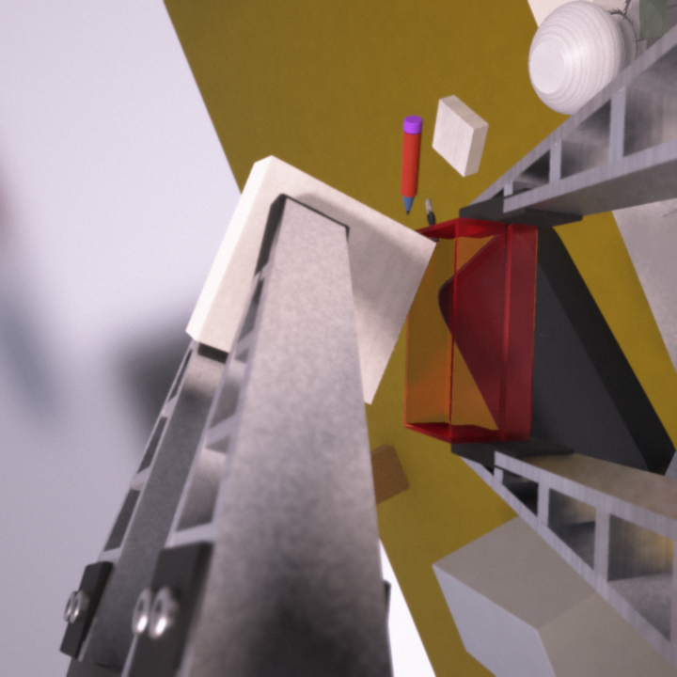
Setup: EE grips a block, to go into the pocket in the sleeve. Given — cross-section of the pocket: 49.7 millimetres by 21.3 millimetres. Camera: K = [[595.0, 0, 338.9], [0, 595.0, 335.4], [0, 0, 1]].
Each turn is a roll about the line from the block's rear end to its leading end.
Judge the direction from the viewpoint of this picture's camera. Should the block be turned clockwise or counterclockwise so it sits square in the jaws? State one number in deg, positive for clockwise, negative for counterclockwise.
-31
